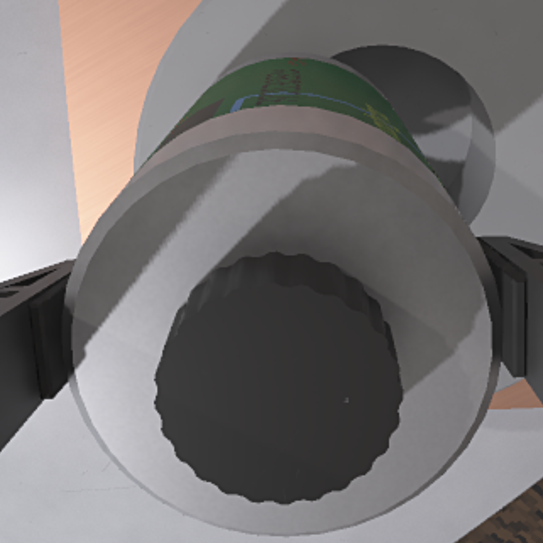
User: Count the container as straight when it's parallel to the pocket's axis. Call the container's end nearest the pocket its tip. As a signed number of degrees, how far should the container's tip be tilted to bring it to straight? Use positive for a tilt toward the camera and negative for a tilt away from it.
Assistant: +4°

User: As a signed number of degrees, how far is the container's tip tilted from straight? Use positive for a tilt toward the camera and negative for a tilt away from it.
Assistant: -4°

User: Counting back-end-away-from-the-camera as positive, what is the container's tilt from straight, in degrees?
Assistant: -4 degrees

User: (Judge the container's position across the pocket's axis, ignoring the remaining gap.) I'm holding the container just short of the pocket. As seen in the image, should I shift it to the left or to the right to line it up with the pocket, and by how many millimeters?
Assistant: To the right, 24.2 mm

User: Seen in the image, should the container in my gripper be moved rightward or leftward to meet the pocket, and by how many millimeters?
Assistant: Rightward, 24.2 mm

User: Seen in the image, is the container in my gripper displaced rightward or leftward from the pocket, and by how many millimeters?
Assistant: Leftward, 24.2 mm
